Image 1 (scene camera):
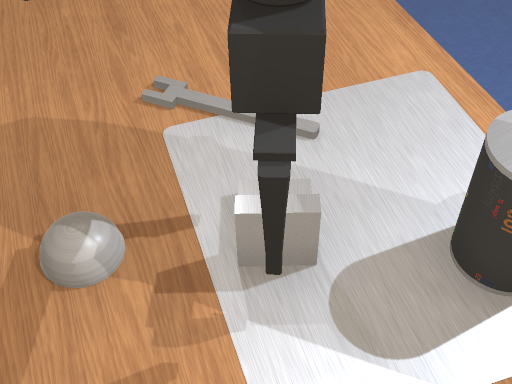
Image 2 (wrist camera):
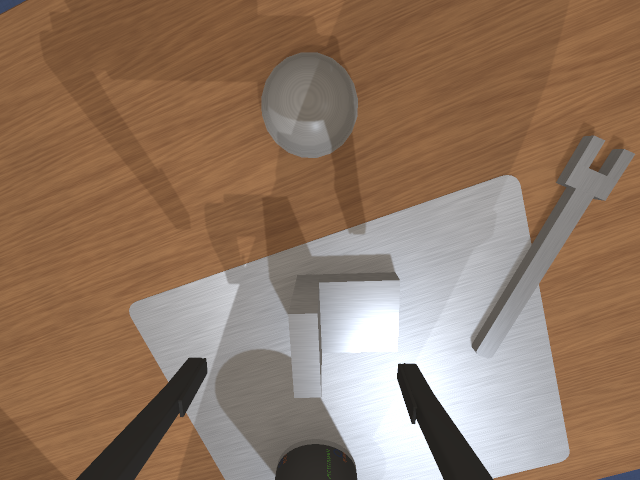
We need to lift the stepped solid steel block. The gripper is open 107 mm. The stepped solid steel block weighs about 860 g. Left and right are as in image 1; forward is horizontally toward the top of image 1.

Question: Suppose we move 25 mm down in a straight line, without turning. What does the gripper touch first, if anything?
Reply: Nothing
